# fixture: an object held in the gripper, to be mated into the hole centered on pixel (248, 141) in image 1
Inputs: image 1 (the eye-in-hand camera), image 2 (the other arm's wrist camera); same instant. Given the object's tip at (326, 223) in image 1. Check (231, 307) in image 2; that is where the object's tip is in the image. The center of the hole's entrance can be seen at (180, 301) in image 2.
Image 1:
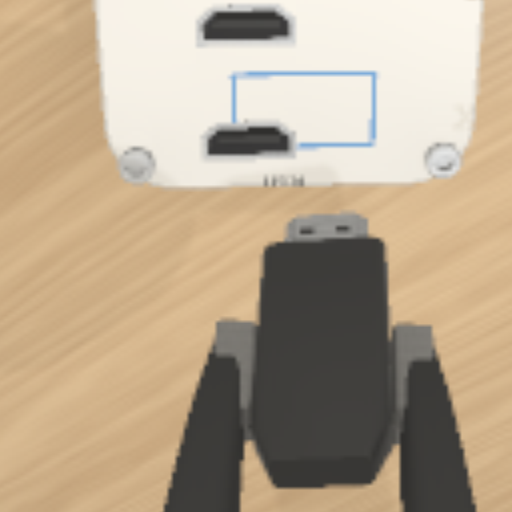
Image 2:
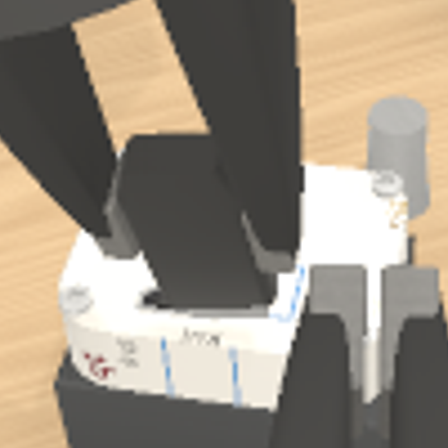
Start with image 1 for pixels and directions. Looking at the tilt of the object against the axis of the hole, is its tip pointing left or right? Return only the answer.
right

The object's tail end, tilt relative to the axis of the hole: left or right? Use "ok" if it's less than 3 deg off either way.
left

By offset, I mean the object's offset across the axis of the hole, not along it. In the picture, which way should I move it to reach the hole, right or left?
left

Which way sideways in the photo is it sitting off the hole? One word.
right

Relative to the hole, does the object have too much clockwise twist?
No.

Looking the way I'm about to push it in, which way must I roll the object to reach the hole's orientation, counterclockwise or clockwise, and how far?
Clockwise, 7°.

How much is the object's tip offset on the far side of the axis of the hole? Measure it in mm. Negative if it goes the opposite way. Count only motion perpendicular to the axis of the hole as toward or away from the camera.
10.9

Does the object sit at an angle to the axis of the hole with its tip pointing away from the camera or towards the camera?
towards

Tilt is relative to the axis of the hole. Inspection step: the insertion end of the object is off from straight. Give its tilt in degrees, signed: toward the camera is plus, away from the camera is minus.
16°
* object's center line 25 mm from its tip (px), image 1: (324, 332)
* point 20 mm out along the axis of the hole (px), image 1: (246, 187)
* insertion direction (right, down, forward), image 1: [-0.08, -0.56, 0.83]
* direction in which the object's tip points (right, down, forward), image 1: [0.00, -0.76, 0.65]
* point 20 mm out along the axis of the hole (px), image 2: (170, 226)
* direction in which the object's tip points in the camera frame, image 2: [0.06, 0.45, 0.89]
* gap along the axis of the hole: 12.1 mm
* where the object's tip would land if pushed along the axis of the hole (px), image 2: (235, 351)
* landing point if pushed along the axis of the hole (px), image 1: (323, 193)
